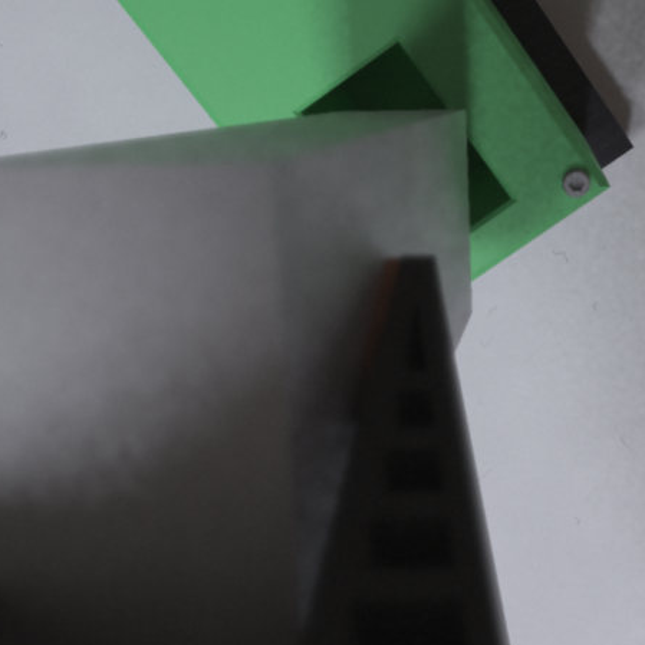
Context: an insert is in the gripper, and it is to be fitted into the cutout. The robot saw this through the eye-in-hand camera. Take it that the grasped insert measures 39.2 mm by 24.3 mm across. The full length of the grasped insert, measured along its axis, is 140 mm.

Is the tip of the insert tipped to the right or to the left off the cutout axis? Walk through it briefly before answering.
Tip at [406, 213]
50 mm back along its center line: [357, 252]
If it were straight, that would be at [386, 292]
The difference has a component of 27.6 px to the left
At about 6.74 px/mm, that's 27.6 / 6.74 = 4.1 mm
Its back end leans asin(4.1 / 50) = 5° that way, so its tip points to the right
Final answer: right

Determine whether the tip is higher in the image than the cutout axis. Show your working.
Tip at [406, 213], cutout at [407, 157]
Gap along the axis ≈ 19.2 mm
Pushed straight in, it lands at [411, 191]
Its miss has a component of 34.7 px toward the bottom of the picture
Scale that way ≈ 4.74 px/mm
Offset = 34.7 / 4.74 = 7.3 mm
Final answer: no

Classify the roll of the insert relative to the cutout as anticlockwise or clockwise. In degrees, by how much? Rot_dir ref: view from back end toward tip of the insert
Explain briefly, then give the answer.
Across its tip, its midline runs from [401, 110] to [410, 313]
Matched to the cutout, that would run from [345, 128] to [464, 296]
So it's rolled about 34° clockwise
Final answer: 34 degrees clockwise

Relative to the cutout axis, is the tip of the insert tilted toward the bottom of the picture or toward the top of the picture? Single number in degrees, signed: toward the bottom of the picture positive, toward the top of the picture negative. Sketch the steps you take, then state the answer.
Tip at [406, 213]
50 mm back along its center line: [357, 252]
If it were straight, that would be at [386, 292]
The difference has a component of 39.5 px toward the top of the picture
At about 6.41 px/mm, that's 39.5 / 6.41 = 6.2 mm
Its back end leans asin(6.2 / 50) = 7° that way, so its tip points toward the bottom of the picture
Final answer: +7
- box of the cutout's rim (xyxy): [299, 41, 511, 265]
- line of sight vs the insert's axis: 11 degrees
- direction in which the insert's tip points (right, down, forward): [0.01, -0.18, 0.98]
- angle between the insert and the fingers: 25 degrees
